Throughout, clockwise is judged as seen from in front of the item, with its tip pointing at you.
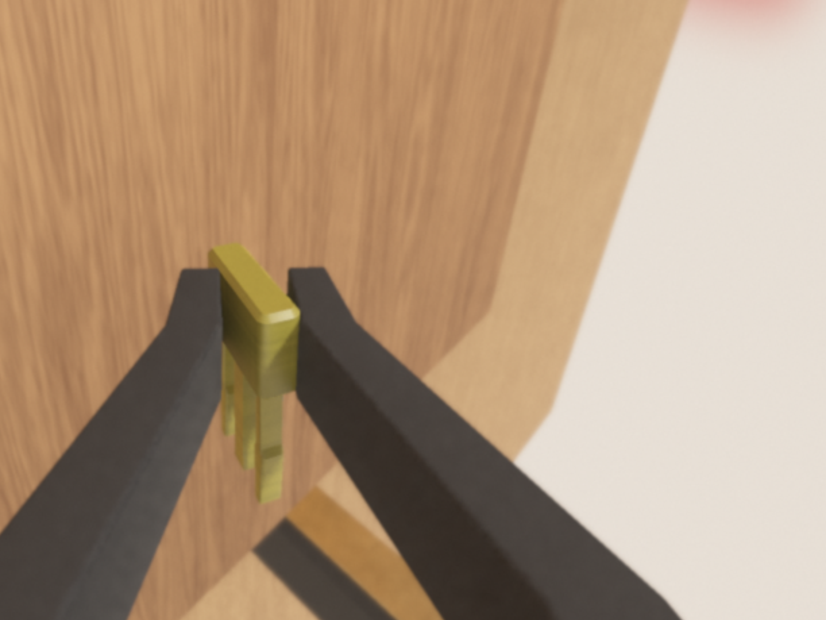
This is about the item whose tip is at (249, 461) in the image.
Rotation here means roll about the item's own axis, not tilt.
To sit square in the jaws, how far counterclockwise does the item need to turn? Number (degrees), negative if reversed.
18.9
